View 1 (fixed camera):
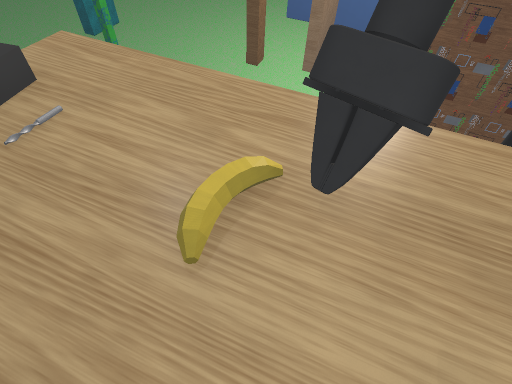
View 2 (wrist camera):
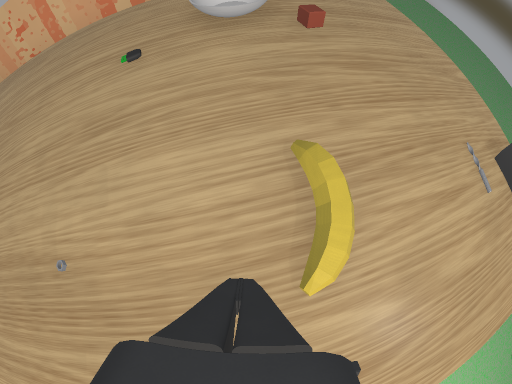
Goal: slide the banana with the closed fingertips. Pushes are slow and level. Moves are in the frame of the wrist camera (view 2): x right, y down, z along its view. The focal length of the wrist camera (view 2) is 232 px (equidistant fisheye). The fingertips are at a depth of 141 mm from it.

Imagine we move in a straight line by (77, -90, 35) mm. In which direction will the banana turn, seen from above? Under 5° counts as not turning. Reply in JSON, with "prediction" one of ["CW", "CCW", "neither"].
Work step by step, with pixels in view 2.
The push goes from (241, 284) to (340, 154).
In view 2, it goes mostly up.
The center of mass is at (327, 207).
The push's line passes left of the center of mass.
Pushing up, left of the center of mass, turns it clockwise.
Answer: {"prediction": "CW"}

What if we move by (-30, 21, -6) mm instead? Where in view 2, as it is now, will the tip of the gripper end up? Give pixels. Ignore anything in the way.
(196, 313)

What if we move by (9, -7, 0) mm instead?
(254, 275)

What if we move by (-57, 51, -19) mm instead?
(159, 354)

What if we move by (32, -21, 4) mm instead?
(291, 251)

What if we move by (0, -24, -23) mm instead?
(237, 260)
